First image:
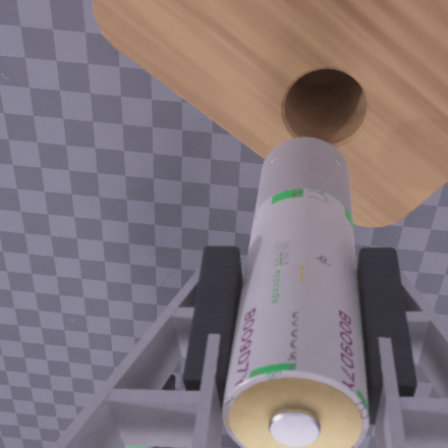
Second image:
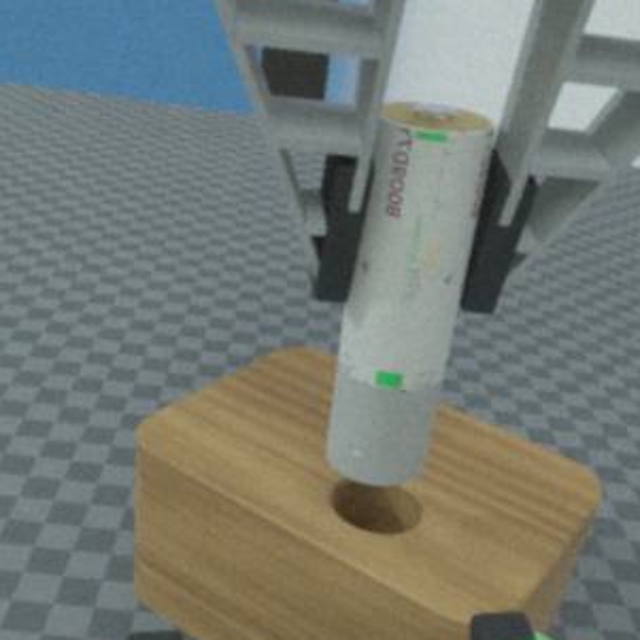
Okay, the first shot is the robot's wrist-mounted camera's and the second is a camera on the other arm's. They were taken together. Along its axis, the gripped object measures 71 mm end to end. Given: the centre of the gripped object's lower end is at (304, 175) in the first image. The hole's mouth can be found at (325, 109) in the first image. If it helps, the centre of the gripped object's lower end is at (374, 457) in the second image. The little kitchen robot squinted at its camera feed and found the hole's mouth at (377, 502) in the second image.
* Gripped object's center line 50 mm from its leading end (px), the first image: (298, 322)
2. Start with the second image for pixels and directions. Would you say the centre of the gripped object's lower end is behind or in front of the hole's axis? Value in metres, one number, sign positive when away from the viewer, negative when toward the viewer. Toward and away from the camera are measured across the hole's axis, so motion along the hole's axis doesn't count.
-0.0100
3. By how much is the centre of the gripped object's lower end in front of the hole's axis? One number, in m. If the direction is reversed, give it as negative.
0.0100
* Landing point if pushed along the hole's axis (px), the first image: (304, 140)
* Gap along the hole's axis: 0.0187 m
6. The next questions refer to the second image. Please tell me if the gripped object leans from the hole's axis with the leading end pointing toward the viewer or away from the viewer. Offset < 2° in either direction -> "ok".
ok
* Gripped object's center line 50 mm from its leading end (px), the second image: (414, 231)
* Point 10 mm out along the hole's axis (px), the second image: (385, 468)
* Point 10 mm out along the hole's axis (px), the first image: (326, 126)
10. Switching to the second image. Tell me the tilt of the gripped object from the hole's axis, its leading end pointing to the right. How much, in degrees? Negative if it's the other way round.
1
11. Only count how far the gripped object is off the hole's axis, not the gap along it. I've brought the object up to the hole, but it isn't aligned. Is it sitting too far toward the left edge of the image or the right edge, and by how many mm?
The left edge, 2.7 mm
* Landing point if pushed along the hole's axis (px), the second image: (360, 525)
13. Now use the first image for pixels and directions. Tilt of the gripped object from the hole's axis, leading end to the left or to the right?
Right
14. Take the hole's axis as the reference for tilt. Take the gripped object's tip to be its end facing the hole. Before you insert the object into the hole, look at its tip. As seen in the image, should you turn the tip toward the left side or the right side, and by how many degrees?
The left side, 2 degrees
